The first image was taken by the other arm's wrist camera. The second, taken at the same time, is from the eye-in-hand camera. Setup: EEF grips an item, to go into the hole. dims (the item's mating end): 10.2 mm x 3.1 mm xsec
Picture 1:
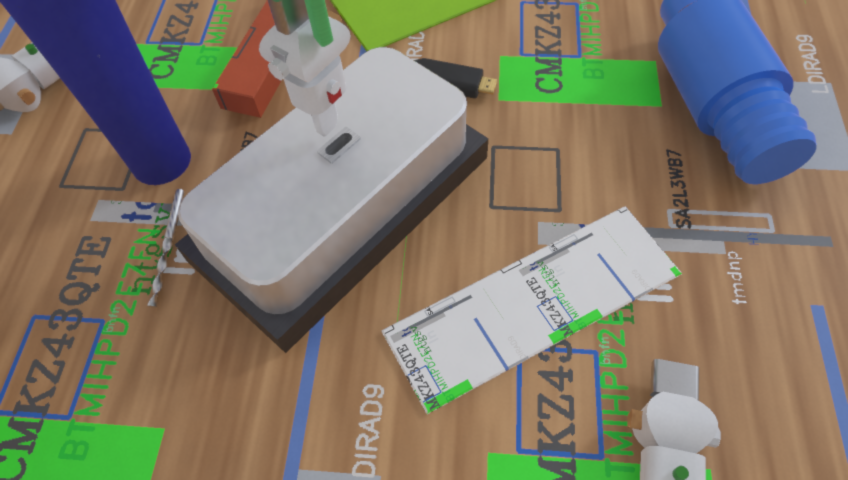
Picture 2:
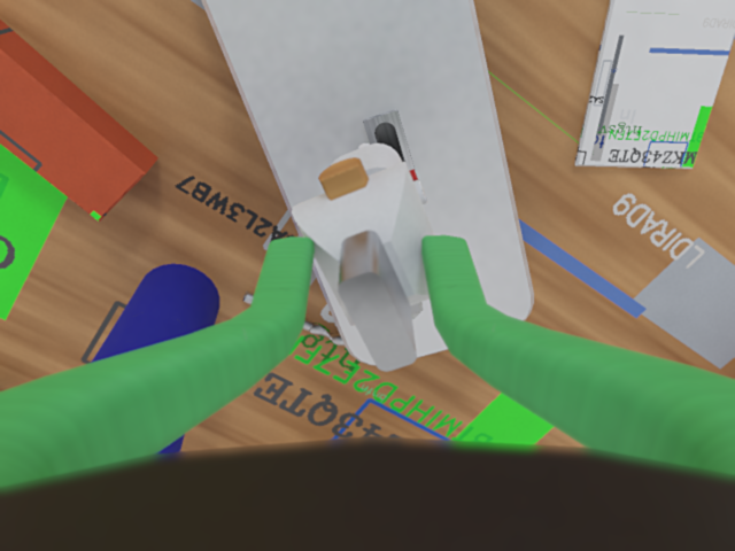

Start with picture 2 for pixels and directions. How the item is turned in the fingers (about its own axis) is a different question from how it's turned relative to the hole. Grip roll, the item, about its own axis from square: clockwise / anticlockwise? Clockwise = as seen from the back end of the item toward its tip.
Anticlockwise
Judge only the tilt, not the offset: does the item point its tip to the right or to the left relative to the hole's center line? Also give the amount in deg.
2 degrees right
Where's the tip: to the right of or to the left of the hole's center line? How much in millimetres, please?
4.1 mm left
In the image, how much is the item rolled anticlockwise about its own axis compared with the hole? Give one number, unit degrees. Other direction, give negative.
5
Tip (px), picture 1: [328, 130]
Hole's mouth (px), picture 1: [338, 143]
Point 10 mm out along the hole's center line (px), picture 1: [334, 125]
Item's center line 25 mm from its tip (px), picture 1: [314, 77]
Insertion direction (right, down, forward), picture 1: [0.03, 0.51, 0.86]
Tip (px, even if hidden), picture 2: [372, 160]
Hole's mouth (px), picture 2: [390, 148]
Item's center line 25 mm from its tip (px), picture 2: [374, 209]
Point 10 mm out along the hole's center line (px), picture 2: [393, 164]
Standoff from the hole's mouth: 4.1 mm
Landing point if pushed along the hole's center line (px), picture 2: [371, 154]
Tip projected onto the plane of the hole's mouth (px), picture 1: [330, 137]
